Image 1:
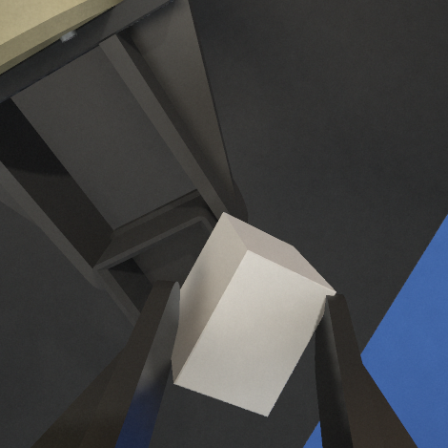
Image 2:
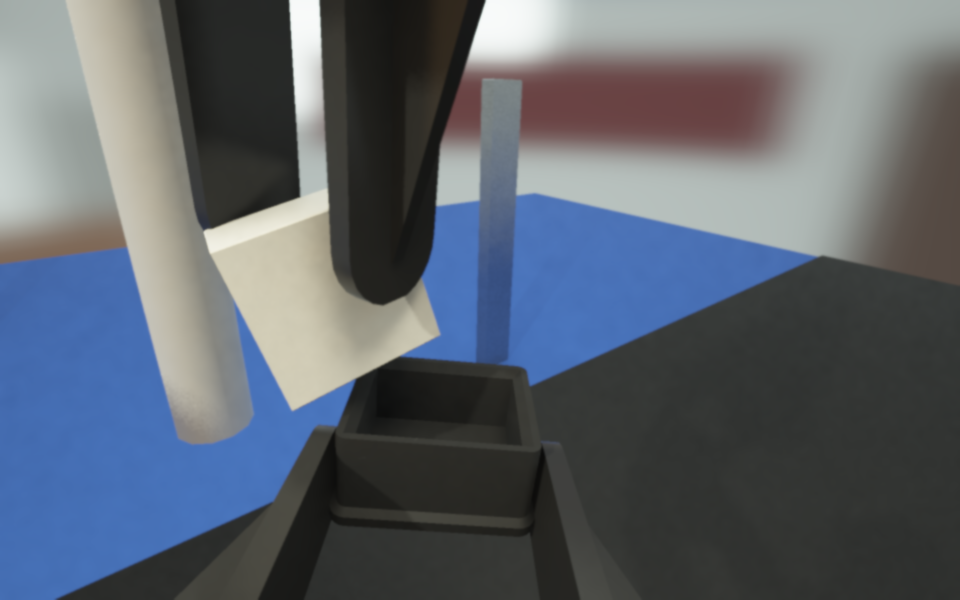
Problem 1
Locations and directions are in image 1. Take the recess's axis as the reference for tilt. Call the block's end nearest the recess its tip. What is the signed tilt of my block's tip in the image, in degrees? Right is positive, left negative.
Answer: -13°
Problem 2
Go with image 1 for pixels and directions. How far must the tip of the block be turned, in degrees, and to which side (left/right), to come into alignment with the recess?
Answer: 13 degrees, right
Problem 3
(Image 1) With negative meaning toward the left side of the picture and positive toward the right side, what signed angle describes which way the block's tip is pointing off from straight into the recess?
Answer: -13°
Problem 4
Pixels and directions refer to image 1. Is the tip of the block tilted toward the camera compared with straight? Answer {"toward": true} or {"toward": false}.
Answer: {"toward": false}
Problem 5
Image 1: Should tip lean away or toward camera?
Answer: toward
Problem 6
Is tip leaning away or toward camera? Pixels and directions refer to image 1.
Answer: away
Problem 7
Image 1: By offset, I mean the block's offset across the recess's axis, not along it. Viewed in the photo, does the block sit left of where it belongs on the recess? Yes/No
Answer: No
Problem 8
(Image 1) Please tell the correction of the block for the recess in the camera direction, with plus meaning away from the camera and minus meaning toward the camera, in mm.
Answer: +13.3 mm
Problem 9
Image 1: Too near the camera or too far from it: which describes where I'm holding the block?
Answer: Too near the camera.
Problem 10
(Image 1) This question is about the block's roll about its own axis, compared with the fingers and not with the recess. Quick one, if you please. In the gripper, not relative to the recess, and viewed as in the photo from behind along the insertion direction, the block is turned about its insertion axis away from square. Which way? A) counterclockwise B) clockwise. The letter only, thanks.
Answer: B
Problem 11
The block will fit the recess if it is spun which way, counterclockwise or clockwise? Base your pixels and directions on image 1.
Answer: clockwise
